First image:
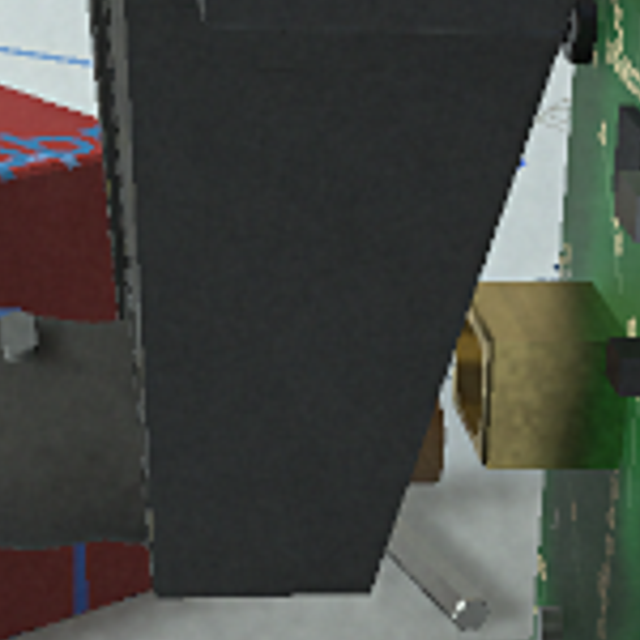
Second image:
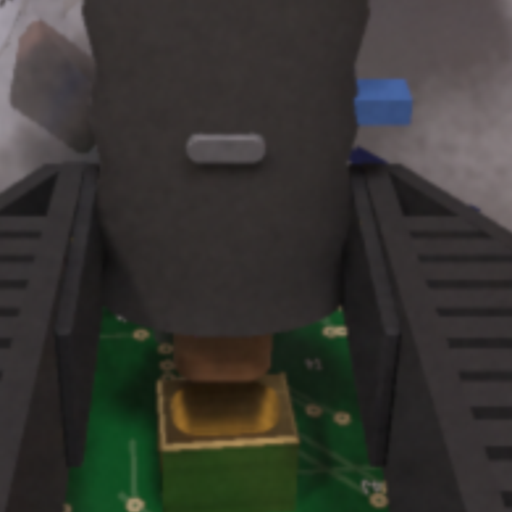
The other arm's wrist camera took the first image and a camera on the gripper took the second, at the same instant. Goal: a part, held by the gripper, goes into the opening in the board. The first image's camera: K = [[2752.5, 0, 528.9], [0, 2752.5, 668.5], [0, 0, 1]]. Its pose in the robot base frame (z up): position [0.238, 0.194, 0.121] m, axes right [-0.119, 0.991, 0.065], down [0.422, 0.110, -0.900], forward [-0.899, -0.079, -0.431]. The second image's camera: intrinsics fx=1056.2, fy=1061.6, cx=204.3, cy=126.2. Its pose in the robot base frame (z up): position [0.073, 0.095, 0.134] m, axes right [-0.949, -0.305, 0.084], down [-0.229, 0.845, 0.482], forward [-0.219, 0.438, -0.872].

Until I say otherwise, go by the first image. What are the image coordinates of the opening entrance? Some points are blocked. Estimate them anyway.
[469, 373]
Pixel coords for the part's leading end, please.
[433, 427]
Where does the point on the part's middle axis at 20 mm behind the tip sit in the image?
[173, 429]
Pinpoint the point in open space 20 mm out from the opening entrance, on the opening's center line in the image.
[207, 374]
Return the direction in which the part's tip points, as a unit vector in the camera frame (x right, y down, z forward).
[0.98, -0.02, 0.20]
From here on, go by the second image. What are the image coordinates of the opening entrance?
[225, 407]
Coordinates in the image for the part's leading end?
[222, 361]
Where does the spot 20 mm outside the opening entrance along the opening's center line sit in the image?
[227, 255]
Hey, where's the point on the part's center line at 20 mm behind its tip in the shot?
[223, 208]
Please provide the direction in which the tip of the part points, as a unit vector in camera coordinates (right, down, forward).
[0.00, 0.88, 0.48]
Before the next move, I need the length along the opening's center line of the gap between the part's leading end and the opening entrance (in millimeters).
3 mm
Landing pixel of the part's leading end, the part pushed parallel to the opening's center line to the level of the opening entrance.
[221, 379]
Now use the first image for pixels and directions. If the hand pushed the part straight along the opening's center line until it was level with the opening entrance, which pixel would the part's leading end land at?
[466, 427]
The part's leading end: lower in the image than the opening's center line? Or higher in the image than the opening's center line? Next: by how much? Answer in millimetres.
lower, 4 mm
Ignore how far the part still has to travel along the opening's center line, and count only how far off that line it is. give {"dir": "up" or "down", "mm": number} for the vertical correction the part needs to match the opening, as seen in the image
{"dir": "up", "mm": 4}
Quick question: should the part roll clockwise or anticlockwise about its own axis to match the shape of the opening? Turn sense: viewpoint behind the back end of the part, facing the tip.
anticlockwise
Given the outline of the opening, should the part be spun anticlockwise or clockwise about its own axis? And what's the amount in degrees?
anticlockwise, 5°
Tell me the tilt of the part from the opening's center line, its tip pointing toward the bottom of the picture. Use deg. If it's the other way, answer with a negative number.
0
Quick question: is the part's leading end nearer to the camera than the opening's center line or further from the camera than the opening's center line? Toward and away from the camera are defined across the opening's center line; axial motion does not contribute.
further
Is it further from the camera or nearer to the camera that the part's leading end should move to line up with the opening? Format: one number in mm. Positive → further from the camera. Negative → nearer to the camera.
-2
